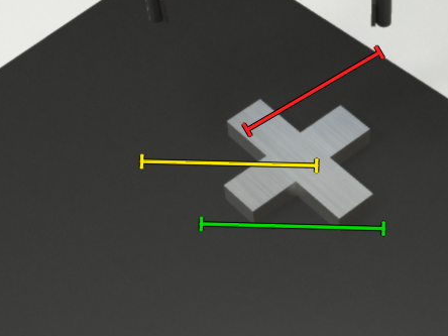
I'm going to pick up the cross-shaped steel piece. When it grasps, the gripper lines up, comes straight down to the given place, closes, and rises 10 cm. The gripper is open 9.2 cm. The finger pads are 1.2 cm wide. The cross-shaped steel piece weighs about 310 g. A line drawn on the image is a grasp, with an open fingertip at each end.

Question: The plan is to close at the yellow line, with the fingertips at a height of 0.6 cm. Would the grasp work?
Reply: No.
